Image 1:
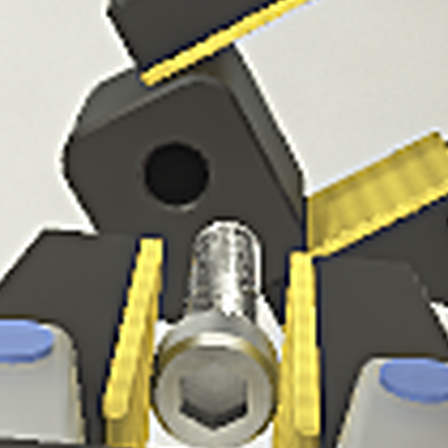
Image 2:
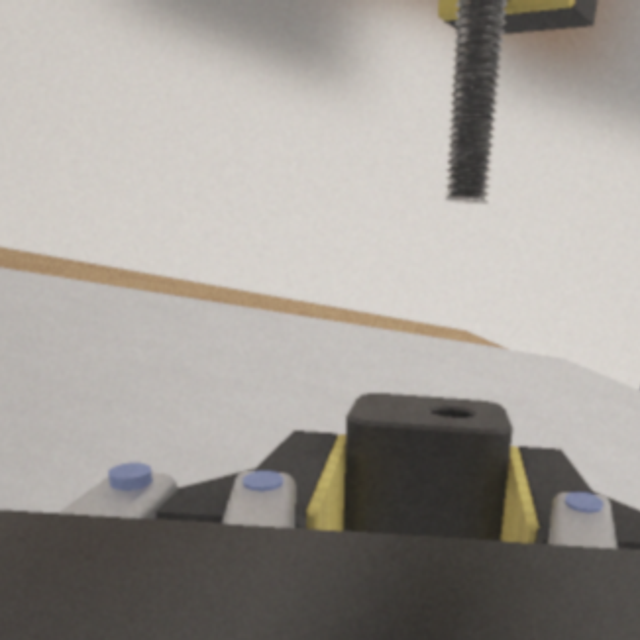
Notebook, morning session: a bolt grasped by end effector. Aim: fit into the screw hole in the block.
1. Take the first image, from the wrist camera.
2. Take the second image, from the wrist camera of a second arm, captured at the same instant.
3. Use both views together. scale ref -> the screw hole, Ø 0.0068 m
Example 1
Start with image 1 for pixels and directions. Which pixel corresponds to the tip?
(227,253)

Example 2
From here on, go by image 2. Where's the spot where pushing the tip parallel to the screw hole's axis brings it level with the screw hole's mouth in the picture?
(449,422)

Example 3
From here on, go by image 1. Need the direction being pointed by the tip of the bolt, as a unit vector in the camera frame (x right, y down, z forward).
[-0.01, -0.45, 0.89]

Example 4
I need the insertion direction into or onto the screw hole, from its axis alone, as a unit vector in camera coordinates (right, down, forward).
[-0.01, -0.45, 0.89]

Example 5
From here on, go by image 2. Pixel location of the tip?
(466,202)

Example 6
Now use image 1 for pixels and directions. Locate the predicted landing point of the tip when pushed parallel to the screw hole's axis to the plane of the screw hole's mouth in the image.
(236,152)

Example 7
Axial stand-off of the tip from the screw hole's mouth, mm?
29.5 mm

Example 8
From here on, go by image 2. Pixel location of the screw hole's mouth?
(452,411)

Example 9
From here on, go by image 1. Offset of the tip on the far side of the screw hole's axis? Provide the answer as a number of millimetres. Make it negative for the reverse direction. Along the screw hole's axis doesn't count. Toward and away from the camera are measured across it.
-3.7

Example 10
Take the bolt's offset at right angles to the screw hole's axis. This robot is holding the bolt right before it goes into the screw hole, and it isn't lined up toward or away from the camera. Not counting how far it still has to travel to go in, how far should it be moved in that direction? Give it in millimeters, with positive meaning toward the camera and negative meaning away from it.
-3.7 mm

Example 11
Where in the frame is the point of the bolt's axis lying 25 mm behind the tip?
(215,378)

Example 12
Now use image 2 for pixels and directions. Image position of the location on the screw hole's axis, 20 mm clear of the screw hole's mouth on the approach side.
(463,276)

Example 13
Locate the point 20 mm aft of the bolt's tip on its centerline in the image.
(480,24)

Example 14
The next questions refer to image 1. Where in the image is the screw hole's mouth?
(176,176)

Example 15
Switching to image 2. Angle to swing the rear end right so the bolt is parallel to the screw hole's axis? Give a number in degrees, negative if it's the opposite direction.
0

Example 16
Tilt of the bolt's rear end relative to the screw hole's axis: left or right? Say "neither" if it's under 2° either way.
neither
